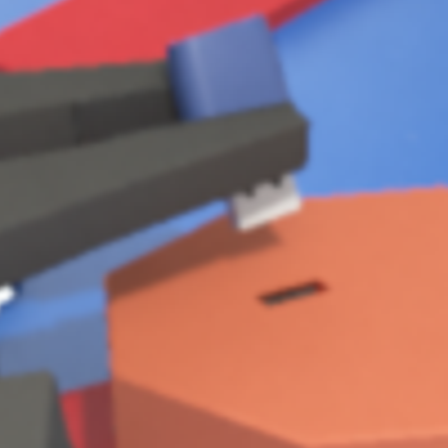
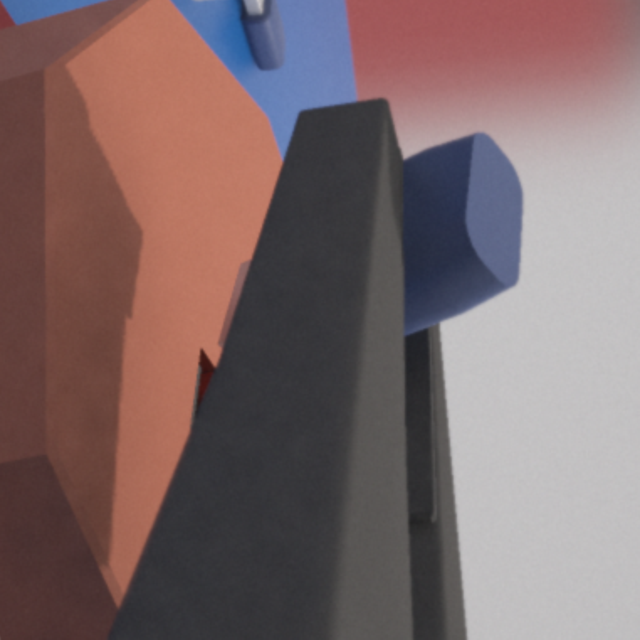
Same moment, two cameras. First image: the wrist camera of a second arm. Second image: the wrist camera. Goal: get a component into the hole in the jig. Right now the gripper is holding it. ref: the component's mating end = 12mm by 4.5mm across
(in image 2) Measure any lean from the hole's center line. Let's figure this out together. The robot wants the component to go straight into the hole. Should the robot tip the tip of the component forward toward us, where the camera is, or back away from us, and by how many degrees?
Forward toward us, 19 degrees.
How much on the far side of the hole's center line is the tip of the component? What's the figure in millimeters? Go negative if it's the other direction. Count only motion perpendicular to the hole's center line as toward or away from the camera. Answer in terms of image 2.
-7.7
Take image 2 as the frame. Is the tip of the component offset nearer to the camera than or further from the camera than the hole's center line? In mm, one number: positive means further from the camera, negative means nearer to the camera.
-7.7
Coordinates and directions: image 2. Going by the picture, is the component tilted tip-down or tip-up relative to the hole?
tip-down
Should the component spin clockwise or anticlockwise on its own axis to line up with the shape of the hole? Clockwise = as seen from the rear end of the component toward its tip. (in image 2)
Anticlockwise
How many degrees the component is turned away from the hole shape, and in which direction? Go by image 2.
3° clockwise
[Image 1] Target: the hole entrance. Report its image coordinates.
[293, 293]
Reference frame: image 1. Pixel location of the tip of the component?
[267, 219]
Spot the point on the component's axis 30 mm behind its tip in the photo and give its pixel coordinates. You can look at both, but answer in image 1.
[219, 50]
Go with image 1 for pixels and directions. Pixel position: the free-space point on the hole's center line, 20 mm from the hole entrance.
[291, 183]
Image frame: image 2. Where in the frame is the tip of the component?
[241, 314]
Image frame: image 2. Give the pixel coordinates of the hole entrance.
[203, 400]
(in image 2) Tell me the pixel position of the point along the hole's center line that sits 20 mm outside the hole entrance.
[364, 368]
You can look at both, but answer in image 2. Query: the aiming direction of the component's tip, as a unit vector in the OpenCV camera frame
[-0.80, 0.35, 0.48]
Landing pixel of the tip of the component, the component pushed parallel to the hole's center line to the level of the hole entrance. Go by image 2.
[163, 330]
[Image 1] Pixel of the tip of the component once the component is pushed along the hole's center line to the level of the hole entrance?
[268, 268]
